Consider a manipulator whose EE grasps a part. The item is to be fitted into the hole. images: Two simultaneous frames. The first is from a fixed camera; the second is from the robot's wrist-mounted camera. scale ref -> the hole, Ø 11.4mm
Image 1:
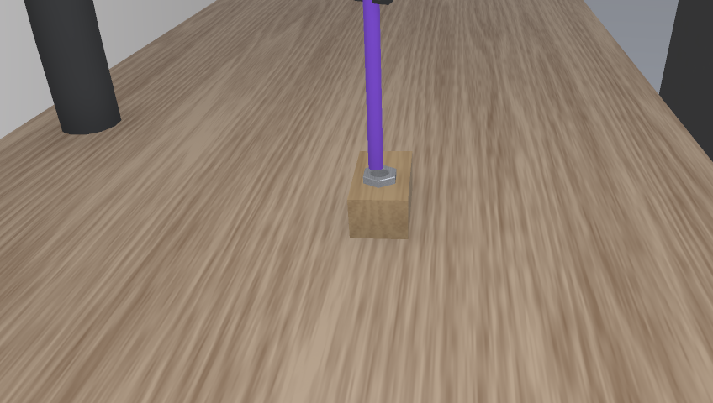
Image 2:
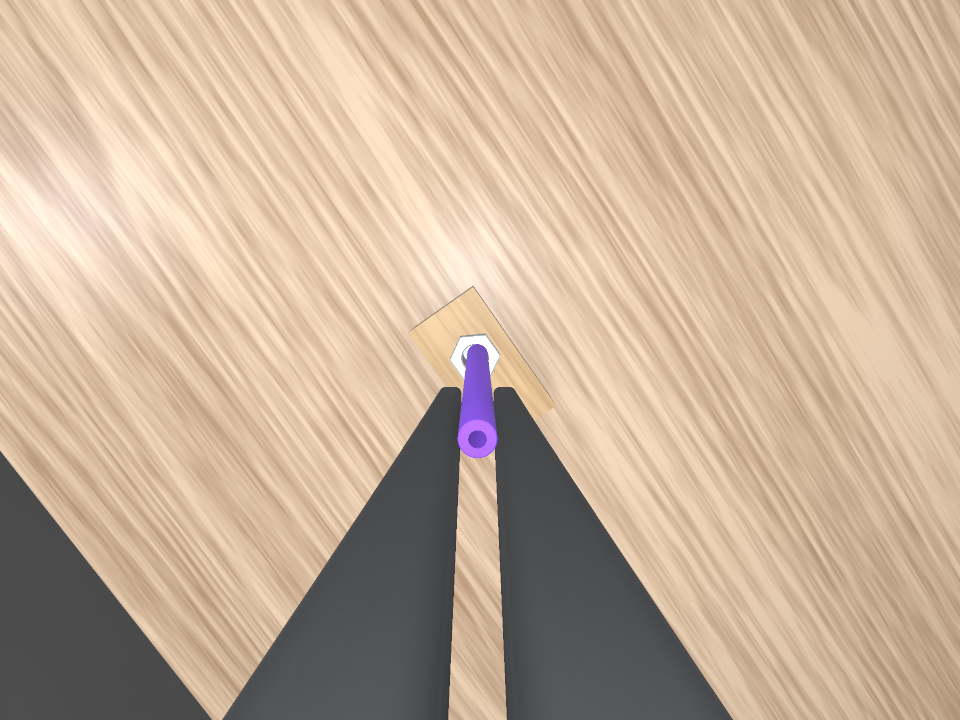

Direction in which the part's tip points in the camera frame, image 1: [0.04, 0.87, 0.50]

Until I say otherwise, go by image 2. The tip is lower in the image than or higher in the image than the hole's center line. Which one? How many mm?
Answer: 2.2 mm higher

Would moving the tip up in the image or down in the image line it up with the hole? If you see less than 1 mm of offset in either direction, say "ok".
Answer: Down
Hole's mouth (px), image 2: x=475, y=357
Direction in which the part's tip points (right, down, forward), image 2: [0.00, -0.14, 0.99]
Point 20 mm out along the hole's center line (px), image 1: x=378, y=142
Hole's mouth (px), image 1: x=379, y=172
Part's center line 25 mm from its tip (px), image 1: x=374, y=129
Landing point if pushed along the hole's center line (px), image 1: x=376, y=173
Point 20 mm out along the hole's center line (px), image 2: x=475, y=364
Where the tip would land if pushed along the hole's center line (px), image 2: x=477, y=352
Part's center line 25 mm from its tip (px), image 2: x=477, y=363

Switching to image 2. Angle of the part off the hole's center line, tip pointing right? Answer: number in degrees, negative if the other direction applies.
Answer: 0
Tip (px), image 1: x=375, y=167
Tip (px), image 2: x=477, y=354
